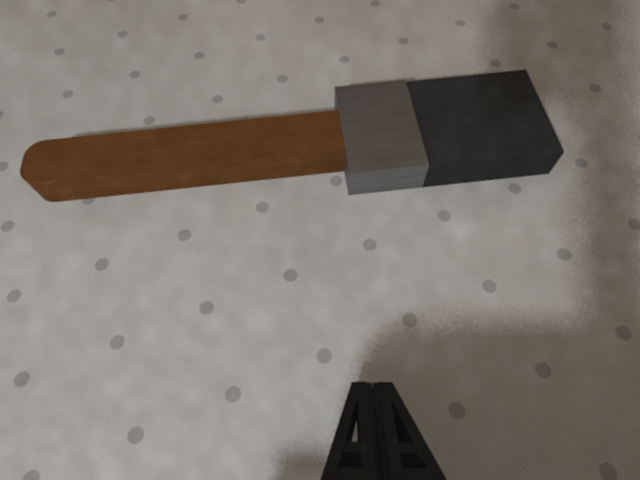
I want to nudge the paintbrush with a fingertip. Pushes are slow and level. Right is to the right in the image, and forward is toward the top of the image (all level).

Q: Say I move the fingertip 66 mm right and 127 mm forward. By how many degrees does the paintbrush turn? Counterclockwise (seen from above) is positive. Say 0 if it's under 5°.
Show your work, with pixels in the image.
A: The push goes from (371, 391) to (519, 57).
In the image, it goes mostly up.
The center of mass is at (331, 141).
The push's line passes right of the center of mass.
Pushing up, right of the center of mass, turns it counterclockwise.
Answer: 26

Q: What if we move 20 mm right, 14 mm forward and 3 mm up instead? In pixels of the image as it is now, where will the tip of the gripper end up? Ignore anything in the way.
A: (443, 335)
